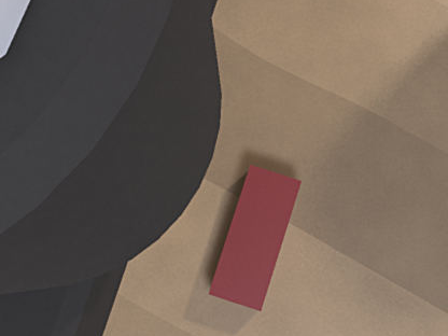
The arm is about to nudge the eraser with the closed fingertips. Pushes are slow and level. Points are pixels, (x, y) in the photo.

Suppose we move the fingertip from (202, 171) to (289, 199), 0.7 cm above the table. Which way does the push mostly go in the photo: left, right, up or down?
right

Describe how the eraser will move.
It slides, and turns clockwise by about 40° (seen from above).
